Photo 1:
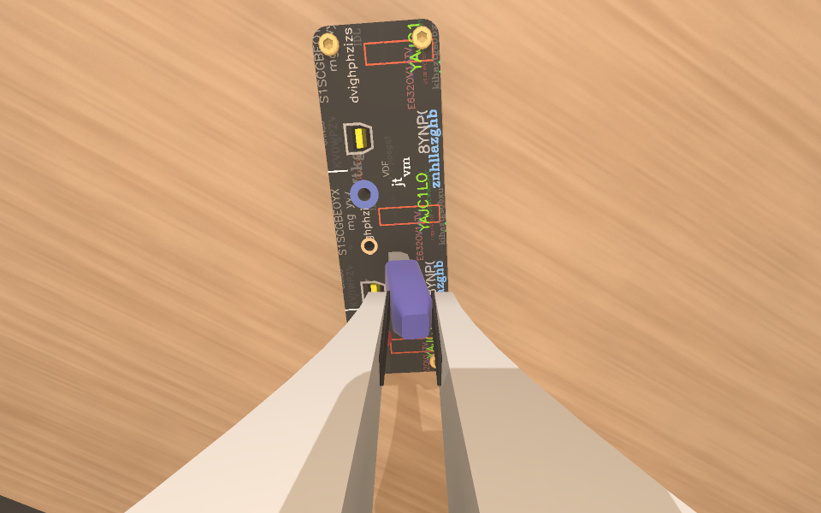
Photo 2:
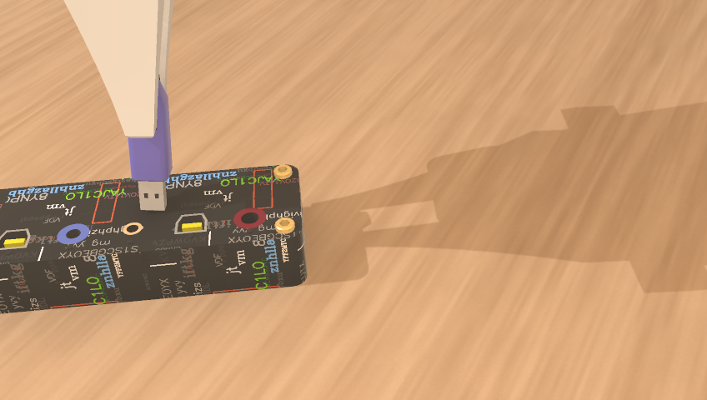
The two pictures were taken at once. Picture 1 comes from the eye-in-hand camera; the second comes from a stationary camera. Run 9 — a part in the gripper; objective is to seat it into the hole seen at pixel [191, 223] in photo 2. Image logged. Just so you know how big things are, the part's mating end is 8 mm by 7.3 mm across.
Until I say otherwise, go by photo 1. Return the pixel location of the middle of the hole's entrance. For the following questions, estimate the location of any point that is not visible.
[374, 293]
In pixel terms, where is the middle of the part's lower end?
[397, 261]
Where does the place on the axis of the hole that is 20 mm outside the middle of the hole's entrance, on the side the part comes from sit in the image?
[368, 316]
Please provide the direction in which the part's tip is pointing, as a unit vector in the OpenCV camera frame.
[-0.14, -0.39, 0.91]
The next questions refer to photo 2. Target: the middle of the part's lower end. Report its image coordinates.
[154, 205]
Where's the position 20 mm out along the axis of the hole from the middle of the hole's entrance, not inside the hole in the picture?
[180, 174]
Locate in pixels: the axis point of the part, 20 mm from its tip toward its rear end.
[150, 152]
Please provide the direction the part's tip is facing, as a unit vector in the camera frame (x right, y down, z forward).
[-0.05, 0.87, 0.49]
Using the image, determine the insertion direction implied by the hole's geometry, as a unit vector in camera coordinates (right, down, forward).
[0.04, 0.79, 0.62]
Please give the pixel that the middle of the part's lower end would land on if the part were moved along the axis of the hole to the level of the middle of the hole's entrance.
[155, 207]
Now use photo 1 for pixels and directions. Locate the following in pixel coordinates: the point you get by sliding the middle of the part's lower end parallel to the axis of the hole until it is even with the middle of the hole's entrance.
[398, 260]
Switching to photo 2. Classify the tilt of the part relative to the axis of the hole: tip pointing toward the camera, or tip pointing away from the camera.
toward
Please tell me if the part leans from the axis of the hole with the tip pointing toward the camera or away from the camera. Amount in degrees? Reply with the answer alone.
toward, 7°
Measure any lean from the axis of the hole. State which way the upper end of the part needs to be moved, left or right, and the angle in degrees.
Left, 8 degrees
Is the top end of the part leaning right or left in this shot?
Right.
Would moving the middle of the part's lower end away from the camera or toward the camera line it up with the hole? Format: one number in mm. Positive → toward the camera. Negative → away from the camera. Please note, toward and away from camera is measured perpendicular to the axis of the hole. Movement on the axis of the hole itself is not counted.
+12.8
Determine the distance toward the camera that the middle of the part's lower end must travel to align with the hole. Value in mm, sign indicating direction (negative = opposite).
+12.8
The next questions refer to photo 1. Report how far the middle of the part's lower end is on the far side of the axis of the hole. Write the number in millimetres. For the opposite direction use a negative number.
-15.2
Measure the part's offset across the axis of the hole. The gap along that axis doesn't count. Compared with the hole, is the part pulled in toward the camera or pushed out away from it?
Pulled in
